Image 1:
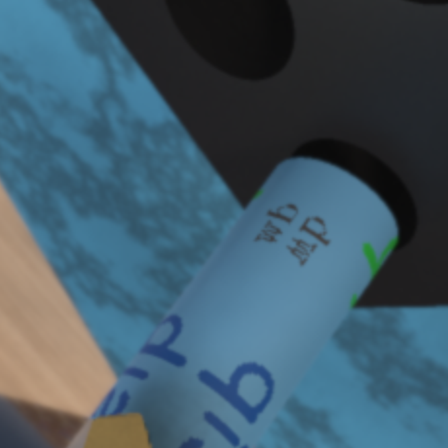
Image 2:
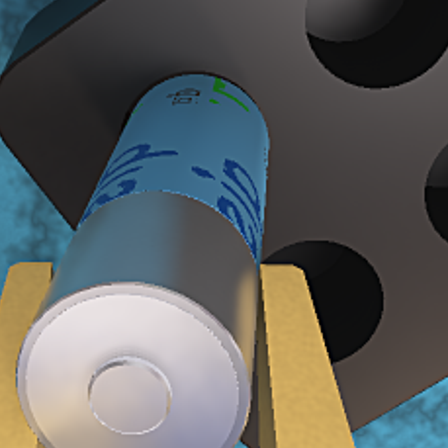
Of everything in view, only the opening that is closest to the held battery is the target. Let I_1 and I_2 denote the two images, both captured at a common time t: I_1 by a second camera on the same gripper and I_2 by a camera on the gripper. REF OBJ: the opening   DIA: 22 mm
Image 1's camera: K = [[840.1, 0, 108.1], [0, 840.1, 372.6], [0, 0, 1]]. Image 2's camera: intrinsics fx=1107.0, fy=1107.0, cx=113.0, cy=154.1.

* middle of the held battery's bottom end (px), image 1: (334, 206)
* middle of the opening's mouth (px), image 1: (349, 198)
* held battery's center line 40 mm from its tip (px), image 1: (180, 419)
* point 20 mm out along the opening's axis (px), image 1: (273, 290)
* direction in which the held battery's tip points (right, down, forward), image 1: [0.59, -0.78, 0.19]
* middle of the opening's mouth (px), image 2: (192, 142)
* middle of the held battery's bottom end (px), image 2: (196, 142)
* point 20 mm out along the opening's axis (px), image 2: (198, 188)
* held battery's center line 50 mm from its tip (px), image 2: (157, 292)
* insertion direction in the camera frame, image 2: [0.03, -0.32, 0.95]
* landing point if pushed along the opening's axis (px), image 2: (196, 137)
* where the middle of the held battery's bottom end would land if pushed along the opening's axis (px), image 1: (345, 194)
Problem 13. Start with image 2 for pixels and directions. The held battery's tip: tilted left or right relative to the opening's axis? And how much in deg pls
right, 7 degrees
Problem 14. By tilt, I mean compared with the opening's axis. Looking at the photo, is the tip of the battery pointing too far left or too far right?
It's pointing too far right.
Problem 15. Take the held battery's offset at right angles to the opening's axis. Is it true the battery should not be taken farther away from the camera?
No
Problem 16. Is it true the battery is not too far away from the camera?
Yes
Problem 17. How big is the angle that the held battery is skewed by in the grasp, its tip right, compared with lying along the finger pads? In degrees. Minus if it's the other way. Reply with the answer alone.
7
